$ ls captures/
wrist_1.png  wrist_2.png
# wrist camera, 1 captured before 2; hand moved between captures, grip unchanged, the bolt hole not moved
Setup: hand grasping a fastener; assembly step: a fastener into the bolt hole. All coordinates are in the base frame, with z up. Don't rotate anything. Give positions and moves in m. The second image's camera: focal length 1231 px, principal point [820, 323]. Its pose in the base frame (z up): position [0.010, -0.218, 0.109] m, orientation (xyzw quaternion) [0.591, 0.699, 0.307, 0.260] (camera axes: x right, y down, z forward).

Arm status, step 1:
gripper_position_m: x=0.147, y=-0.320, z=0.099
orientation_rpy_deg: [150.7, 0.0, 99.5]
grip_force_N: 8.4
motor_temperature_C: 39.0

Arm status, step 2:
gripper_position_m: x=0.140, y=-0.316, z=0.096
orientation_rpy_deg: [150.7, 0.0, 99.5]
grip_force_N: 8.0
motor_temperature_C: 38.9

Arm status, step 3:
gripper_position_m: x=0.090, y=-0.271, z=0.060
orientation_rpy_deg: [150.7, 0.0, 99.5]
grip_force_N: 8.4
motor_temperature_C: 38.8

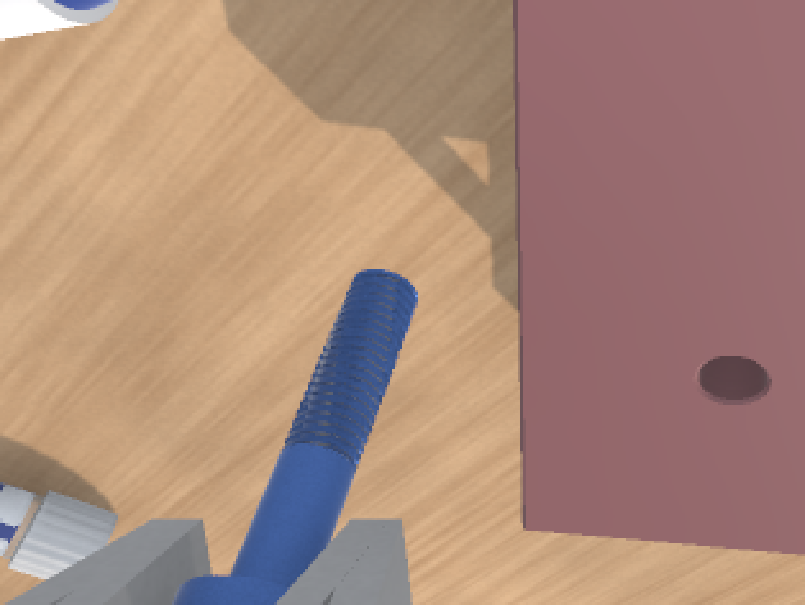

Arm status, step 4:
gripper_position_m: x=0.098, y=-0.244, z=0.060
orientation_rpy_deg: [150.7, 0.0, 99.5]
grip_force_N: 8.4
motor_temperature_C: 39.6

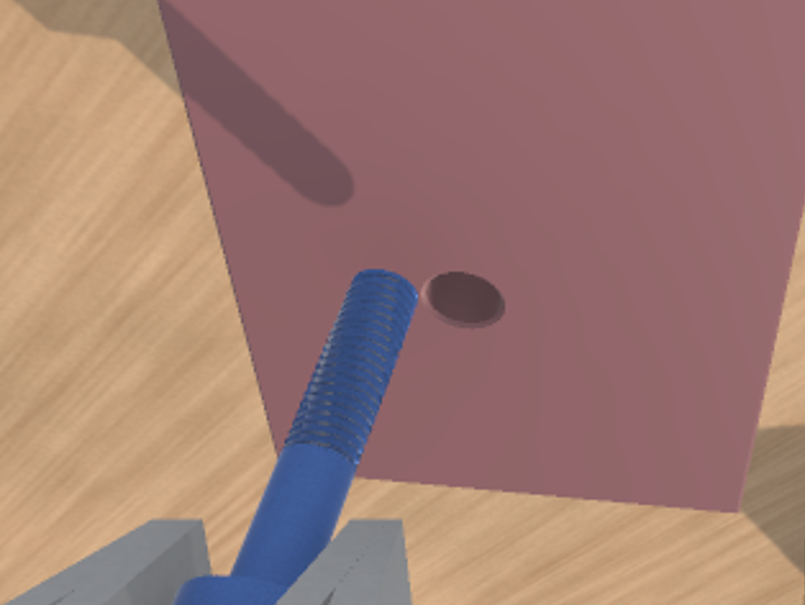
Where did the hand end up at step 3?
x=0.090, y=-0.271, z=0.060
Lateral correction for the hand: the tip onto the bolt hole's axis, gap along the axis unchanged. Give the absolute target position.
x=0.104, y=-0.238, z=0.060
